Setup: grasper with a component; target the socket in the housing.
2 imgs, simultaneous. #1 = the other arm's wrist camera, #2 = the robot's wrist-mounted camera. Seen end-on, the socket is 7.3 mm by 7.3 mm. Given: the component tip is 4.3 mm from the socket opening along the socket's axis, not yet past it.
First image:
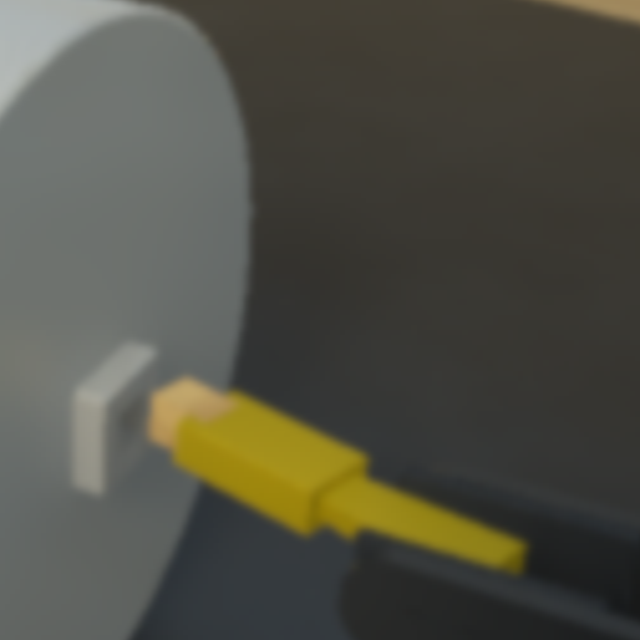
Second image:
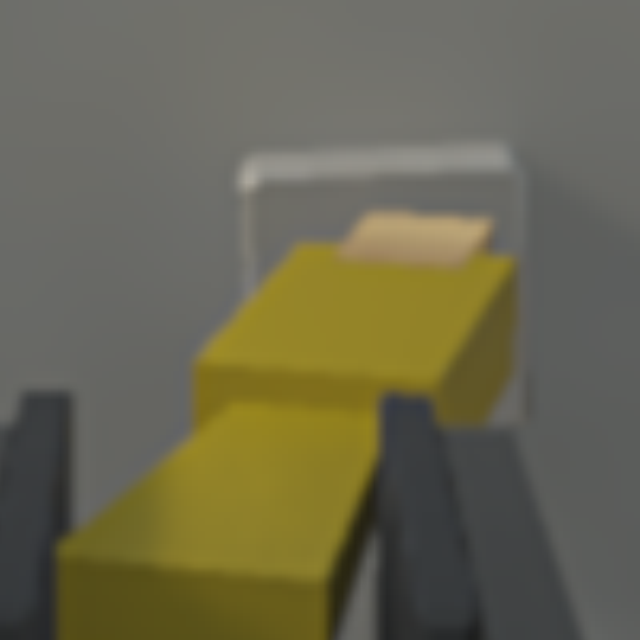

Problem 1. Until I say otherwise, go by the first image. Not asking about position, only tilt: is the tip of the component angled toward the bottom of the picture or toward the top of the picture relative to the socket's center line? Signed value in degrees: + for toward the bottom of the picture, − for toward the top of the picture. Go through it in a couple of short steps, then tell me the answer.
Tip at [167, 407]
30 mm back along its center line: [339, 497]
If it were straight, that would be at [367, 469]
The difference has a component of 34.8 px toward the bottom of the picture
At about 7.65 px/mm, that's 34.8 / 7.65 = 4.5 mm
Its rear end leans asin(4.5 / 30) = 9° that way, so its tip points toward the top of the picture
Answer: -9
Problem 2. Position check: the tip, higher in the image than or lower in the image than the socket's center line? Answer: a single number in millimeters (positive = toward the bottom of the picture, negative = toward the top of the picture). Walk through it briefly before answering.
Tip at [167, 407], socket at [131, 423]
Gap along the axis ≈ 4.3 mm
Pushed straight in, it lands at [140, 398]
Its miss has a component of 25.9 px toward the top of the picture
Scale that way ≈ 7.06 px/mm
Offset = 25.9 / 7.06 = 3.7 mm
Answer: -3.7
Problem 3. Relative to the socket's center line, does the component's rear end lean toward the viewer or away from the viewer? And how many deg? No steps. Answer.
Toward, 12°
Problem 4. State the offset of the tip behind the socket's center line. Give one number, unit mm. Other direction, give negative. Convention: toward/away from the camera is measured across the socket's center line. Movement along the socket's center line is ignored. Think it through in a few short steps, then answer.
The first image: tip at [167, 407], socket at [131, 423]
The second image: tip at [430, 275], socket at [387, 304]
Let g be the gap along the axis, d the offset away from the first image's camera, and s the offset downward in the first image
s ≈ -3.7 mm
In the first image it looks 4.1 mm out along the axis: 0.92 g + 0.39 d = 4.1
In the second image it looks 2.7 mm across the axis (right is positive): 0.72 d - 0.7 s = 2.7
Solving: g = 4.4 mm, d = 0.2 mm
Answer: 0.2
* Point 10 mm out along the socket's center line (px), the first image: [194, 443]
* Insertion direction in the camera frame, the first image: [-0.87, -0.22, 0.45]
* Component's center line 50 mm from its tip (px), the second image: [204, 589]
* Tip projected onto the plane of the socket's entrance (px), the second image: [426, 255]
